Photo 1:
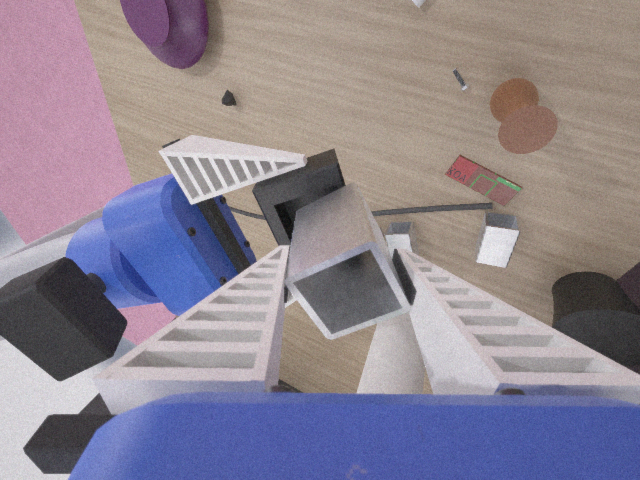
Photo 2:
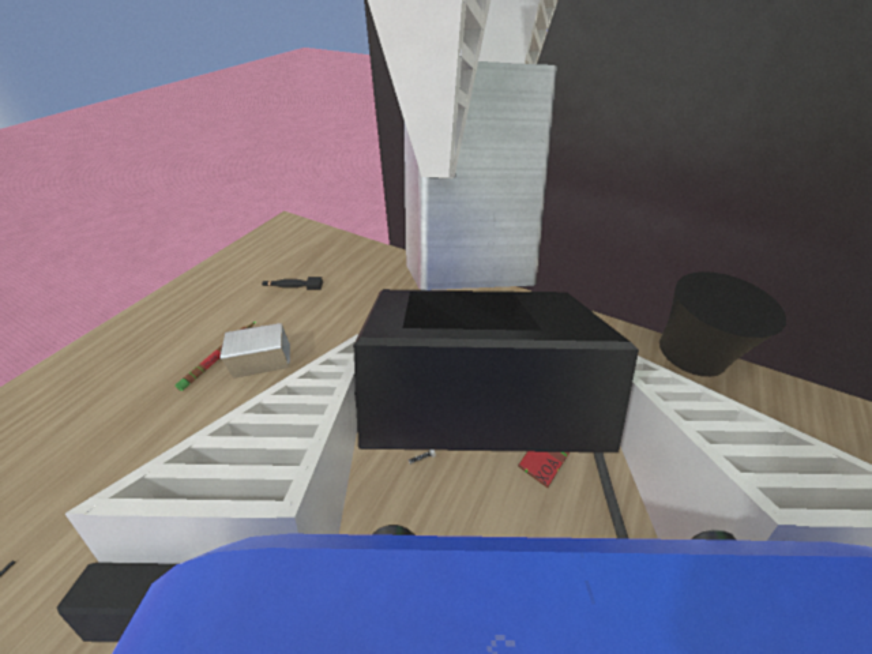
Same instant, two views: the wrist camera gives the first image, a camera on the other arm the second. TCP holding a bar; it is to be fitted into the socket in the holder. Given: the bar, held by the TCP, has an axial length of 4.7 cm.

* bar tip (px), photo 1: (339, 223)
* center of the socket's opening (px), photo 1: (315, 223)
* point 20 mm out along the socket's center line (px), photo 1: (315, 245)
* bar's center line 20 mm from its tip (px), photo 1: (342, 247)
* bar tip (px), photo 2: (465, 273)
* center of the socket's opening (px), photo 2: (466, 308)
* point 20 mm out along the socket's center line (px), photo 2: (470, 228)
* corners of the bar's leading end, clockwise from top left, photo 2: (405, 263), (498, 260), (539, 285), (419, 290)
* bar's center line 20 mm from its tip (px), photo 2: (467, 198)
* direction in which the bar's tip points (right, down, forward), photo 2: [-0.01, 0.95, 0.32]
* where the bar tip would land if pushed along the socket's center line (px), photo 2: (464, 296)
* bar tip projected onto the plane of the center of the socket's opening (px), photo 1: (338, 216)
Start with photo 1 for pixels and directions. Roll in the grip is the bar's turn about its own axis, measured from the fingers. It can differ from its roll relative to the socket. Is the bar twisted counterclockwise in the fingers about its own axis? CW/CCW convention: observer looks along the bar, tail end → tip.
yes
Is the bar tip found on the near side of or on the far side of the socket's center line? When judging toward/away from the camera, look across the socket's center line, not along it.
near side
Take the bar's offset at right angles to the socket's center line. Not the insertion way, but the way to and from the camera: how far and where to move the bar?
2.2 mm farther from the camera
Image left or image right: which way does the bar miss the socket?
Image right
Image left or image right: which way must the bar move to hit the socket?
Image left
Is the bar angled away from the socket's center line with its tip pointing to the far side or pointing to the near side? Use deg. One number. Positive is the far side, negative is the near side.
0
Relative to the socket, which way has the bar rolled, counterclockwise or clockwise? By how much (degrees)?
10° counterclockwise
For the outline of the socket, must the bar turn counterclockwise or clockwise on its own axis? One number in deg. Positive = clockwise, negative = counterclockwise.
10
